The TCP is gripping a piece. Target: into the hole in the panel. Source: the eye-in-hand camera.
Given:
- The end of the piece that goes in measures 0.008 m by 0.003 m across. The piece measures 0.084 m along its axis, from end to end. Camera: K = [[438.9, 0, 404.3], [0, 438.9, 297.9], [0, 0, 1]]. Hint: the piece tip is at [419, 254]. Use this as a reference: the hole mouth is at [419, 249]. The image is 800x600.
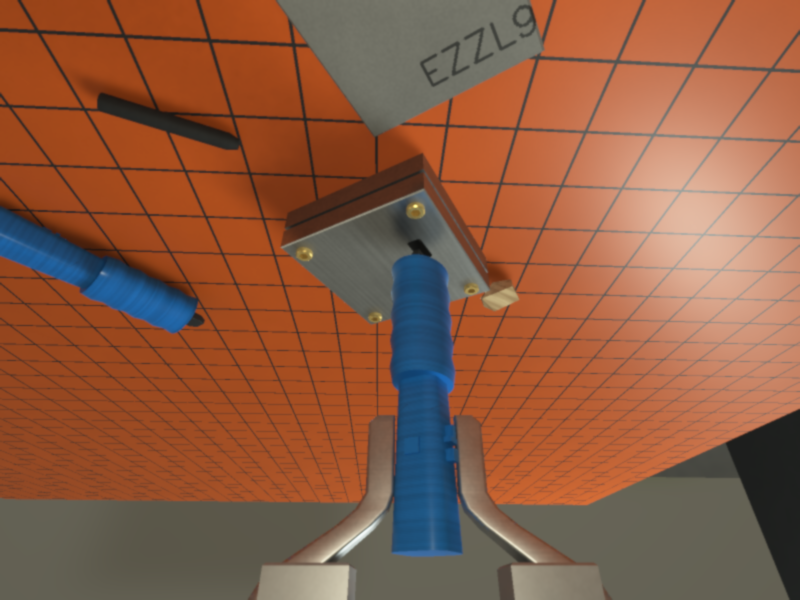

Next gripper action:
It's lined up and straight, so guide it straight in.
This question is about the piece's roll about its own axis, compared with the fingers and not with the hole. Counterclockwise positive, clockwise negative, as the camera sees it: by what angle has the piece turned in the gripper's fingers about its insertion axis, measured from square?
28°
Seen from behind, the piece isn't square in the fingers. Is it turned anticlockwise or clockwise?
anticlockwise
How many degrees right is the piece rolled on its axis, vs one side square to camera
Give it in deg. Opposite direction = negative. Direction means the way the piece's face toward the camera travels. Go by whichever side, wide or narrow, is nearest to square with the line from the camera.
-26
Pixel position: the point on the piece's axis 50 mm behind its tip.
[423, 402]
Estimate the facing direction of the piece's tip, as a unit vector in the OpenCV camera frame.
[0.00, -0.82, 0.57]
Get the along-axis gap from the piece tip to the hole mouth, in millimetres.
2 mm
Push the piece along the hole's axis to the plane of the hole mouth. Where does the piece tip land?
[419, 249]
